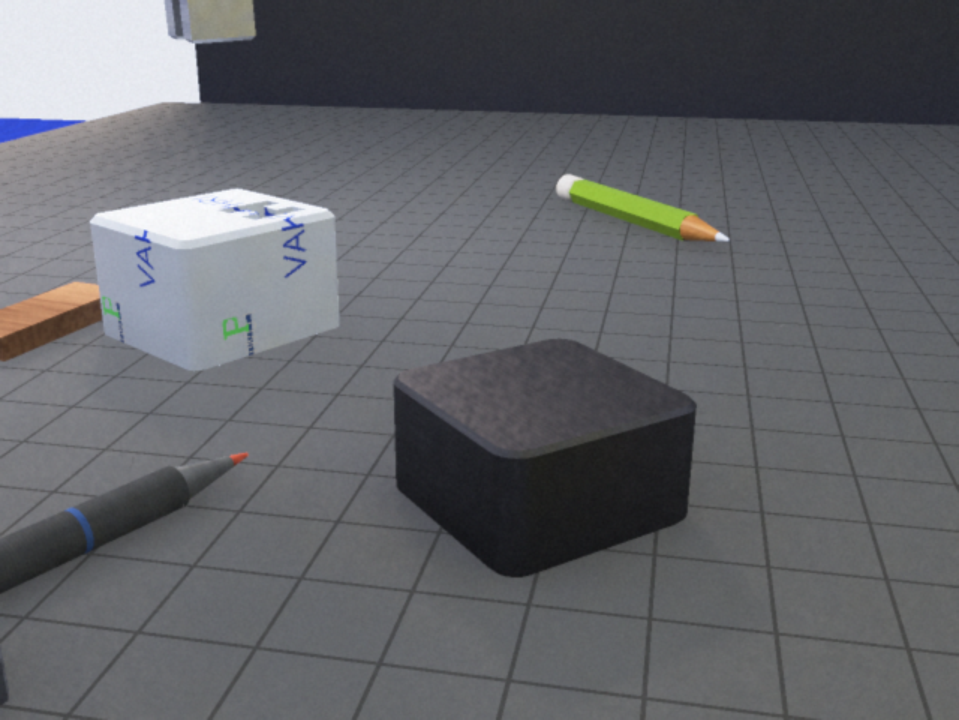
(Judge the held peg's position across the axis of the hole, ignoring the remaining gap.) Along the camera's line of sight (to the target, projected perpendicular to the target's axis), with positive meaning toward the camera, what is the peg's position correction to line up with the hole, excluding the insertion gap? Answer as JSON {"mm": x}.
{"mm": 4.3}
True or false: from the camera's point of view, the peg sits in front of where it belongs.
False
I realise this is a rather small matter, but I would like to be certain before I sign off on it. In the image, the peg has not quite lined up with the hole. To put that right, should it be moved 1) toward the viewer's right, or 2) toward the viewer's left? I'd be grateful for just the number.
1
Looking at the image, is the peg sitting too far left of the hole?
Yes
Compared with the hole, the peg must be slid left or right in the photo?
Right
